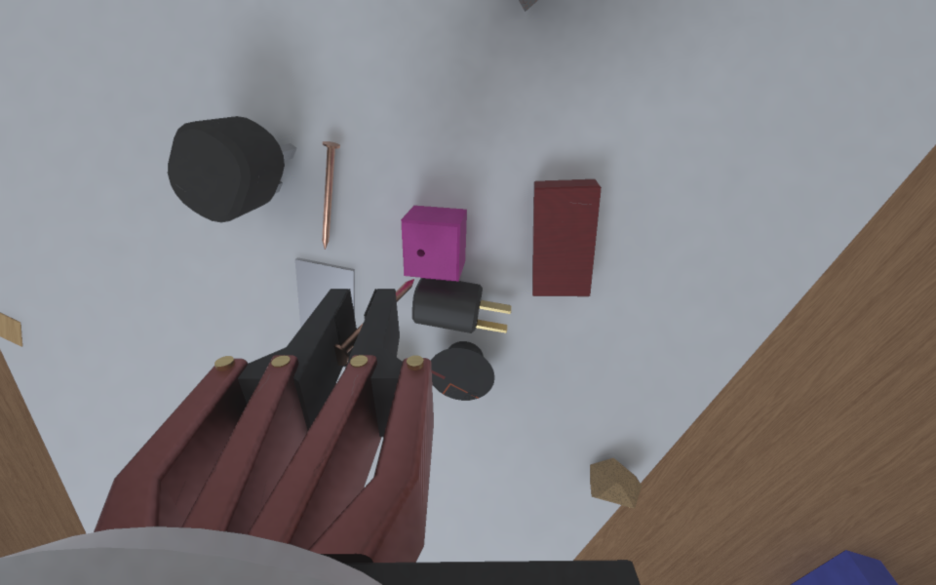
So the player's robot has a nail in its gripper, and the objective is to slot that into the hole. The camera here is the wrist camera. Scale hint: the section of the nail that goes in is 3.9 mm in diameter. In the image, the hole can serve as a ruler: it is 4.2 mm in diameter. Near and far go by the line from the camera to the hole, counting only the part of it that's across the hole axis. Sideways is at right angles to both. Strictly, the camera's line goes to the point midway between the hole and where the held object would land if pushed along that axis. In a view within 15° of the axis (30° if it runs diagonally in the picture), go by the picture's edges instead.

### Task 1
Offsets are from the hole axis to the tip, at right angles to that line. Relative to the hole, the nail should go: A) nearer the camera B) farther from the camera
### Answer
A

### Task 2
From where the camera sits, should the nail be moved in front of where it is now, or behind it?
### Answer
in front

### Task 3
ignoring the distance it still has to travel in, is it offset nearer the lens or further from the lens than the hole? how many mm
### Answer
further from the lens, 6.3 mm

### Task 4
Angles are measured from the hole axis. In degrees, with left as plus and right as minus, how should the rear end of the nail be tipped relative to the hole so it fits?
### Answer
-10°

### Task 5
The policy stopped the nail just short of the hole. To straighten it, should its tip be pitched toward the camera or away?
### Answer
Its tip should be pitched away from the camera.

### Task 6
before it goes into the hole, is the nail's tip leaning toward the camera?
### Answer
yes

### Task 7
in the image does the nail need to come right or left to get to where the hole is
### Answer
left

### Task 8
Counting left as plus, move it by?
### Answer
3.6 mm

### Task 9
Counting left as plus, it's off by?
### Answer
-3.6 mm
